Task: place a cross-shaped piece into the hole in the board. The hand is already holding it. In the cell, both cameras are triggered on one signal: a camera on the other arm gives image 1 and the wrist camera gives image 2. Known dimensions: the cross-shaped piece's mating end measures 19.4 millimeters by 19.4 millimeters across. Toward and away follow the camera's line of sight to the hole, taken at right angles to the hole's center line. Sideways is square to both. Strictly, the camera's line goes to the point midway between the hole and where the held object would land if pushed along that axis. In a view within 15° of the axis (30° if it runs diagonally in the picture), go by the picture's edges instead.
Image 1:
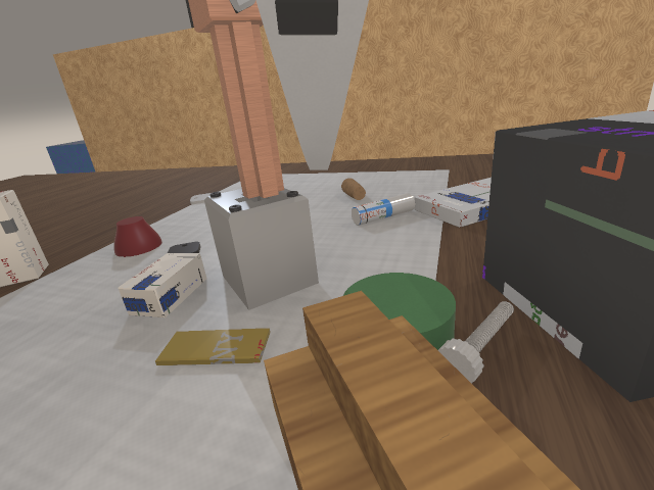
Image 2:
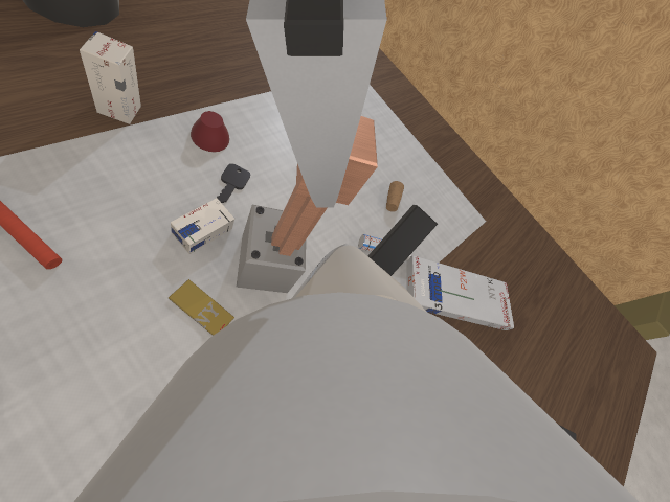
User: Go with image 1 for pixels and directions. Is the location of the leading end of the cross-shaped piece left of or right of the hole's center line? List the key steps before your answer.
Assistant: Bottom at (263, 192), hole at (255, 196)
Gap along the axis ≈ 1.5 mm
Pushed straight in, it lands at (264, 195)
Its miss has a component of 9.2 px right
Scale that way ≈ 1.98 px/mm
Offset = 9.2 / 1.98 = 4.6 mm
Answer: Right

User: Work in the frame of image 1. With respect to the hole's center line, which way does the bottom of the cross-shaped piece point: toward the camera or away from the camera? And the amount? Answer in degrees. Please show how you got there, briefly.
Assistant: If it were straight, the cross-shaped piece would be seen about 76° from end-on
It's seen about 76° from end-on
Its top leans 76 - 76 = 0°
Answer: 0°

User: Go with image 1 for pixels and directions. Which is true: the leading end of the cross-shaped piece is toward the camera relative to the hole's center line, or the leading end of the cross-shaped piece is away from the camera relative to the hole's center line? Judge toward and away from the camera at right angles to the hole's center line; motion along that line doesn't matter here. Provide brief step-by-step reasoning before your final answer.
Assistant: Image 1: bottom at (263, 192), hole at (255, 196)
Image 2: bottom at (285, 242), hole at (279, 238)
Let g be the gap along the axis, d the offset away from image 1's camera, and s the offset to the right in image 1
s ≈ 4.6 mm
In image 1 it looks 1.1 mm out along the axis: 0.97 g + 0.25 d = 1.1
In image 2 it looks -0.4 mm out along the axis: 0.51 g + 0.86 d + 0.03 s = -0.4
Solving: g = 1.5 mm, d = -1.5 mm
Answer: Toward

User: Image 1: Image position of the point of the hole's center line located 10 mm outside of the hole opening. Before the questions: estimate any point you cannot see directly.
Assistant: (251, 177)

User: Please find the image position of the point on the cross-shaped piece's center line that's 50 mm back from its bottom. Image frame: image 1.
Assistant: (244, 85)

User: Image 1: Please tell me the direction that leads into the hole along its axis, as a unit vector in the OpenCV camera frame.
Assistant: [0.10, 0.91, 0.40]

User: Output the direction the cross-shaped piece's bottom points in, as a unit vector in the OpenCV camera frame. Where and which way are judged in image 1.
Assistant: [0.10, 0.91, 0.40]

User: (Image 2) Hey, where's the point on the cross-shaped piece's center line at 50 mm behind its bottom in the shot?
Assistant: (308, 203)

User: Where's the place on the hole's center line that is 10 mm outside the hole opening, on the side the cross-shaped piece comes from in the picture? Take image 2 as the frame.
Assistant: (283, 232)

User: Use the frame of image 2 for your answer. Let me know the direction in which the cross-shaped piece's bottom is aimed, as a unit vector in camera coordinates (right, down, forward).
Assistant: [-0.37, 0.41, 0.84]

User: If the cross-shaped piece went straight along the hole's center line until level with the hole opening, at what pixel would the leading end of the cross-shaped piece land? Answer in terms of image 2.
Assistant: (285, 243)
